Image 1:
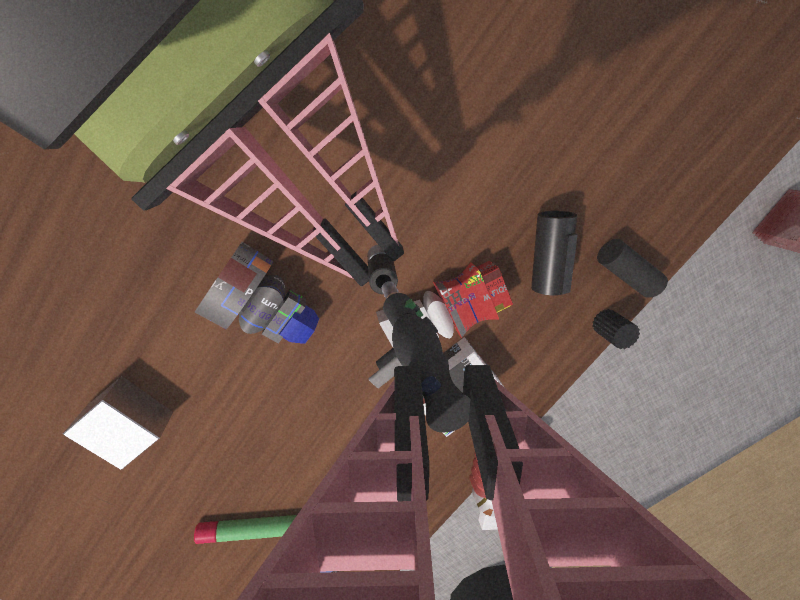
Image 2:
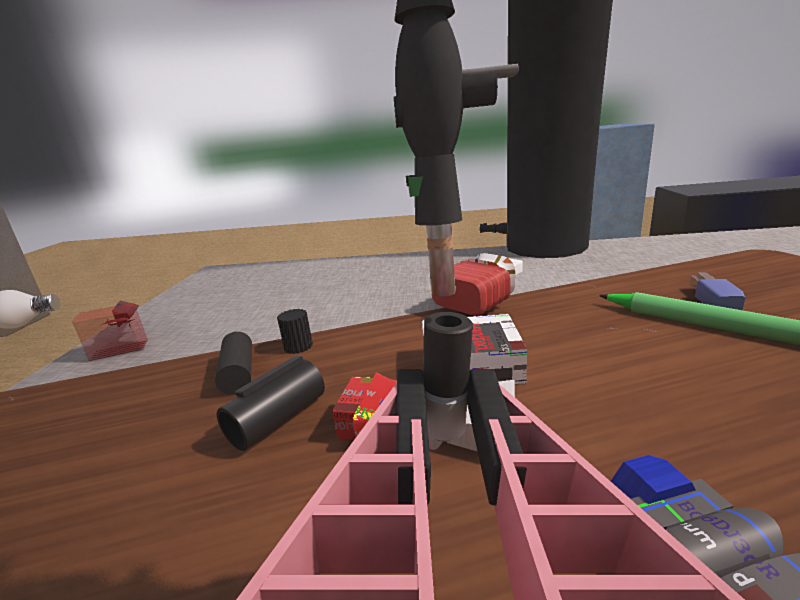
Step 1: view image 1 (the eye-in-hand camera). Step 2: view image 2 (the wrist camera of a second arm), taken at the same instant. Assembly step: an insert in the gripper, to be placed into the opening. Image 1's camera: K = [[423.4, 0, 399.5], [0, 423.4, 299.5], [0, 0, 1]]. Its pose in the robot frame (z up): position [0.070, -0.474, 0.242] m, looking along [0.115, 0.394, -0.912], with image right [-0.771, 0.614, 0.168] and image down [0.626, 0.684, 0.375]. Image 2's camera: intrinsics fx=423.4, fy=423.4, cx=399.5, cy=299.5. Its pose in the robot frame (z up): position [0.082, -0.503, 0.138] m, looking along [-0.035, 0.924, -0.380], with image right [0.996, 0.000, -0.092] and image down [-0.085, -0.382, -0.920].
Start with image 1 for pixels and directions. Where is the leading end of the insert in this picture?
(388, 287)

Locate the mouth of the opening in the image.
(383, 281)

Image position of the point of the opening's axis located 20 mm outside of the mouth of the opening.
(387, 306)

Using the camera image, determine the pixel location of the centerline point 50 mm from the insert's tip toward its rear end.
(427, 368)

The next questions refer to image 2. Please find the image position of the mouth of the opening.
(448, 321)

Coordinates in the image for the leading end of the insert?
(443, 293)

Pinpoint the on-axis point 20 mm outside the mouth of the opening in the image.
(452, 228)

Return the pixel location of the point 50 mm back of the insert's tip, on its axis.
(424, 18)

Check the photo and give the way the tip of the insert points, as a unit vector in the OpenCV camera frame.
[0.10, 0.95, 0.31]

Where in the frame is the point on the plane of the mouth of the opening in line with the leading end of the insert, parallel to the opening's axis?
(442, 319)

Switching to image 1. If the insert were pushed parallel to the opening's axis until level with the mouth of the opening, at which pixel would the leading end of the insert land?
(387, 280)

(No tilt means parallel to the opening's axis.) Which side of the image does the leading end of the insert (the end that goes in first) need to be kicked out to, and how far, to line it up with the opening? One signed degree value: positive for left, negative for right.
-7°

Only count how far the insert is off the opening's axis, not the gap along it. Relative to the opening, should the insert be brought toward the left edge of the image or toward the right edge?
It should be brought toward the left edge.

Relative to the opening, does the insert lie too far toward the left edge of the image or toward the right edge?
It lies too far toward the right edge.

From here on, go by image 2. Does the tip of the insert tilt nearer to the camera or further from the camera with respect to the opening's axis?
Nearer

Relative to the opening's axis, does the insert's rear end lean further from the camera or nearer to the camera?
Further
